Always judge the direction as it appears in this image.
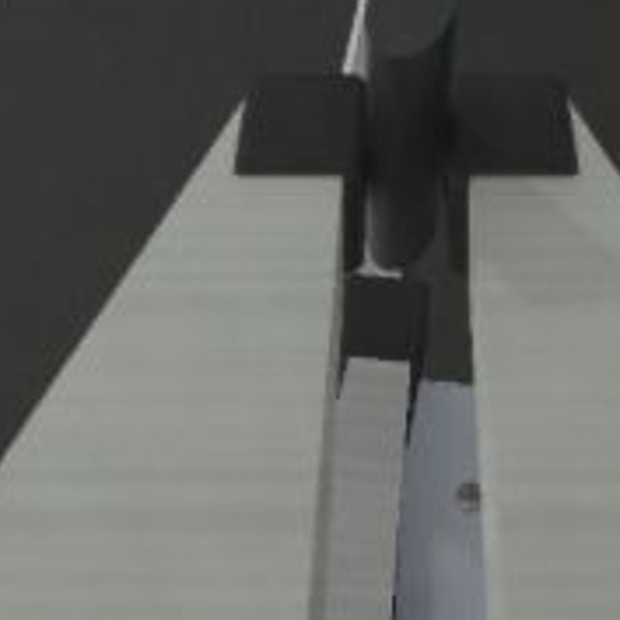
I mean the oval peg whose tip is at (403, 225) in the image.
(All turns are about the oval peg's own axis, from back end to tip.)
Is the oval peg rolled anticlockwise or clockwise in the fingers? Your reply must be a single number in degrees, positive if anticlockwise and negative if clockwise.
-22

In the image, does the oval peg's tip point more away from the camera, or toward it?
Away

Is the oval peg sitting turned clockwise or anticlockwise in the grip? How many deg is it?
Clockwise, 22°
